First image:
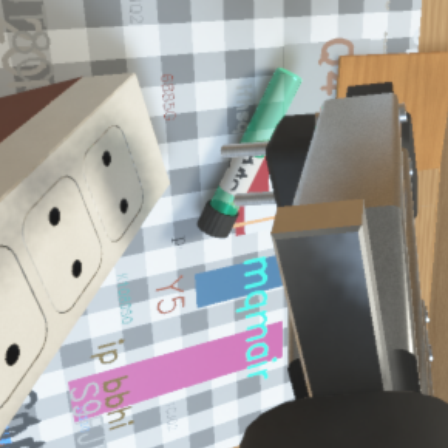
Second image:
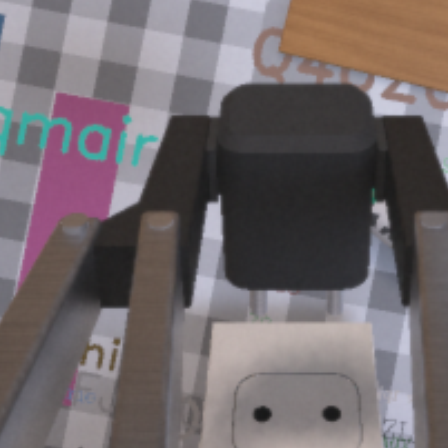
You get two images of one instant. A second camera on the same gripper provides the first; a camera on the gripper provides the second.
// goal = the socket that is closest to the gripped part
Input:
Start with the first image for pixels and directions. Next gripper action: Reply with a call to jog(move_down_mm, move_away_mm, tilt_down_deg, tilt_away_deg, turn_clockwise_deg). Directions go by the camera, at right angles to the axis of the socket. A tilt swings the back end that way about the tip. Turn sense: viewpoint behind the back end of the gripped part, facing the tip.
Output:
jog(-0.2, 0.4, 0, 0, 0)
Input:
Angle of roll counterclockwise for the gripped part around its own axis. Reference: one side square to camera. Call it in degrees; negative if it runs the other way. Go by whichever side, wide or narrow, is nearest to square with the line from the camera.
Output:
32
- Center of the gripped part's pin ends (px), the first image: [229, 176]
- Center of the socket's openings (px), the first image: [115, 182]
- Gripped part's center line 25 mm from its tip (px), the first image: [303, 171]
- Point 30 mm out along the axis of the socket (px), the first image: [201, 177]
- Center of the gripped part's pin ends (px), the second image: [296, 310]
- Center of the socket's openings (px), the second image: [296, 414]
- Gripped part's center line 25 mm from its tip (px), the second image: [296, 234]
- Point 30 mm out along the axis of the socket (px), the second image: [296, 336]
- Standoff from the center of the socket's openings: 40 mm
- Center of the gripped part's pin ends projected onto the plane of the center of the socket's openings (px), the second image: [297, 415]
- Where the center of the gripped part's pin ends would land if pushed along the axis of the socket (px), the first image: [114, 183]
